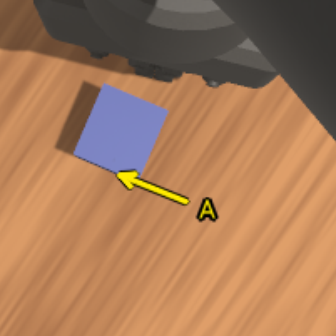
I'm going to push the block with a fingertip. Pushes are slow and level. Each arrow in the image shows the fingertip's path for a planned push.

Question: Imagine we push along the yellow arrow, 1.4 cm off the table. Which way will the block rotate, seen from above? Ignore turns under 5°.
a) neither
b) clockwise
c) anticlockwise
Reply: b
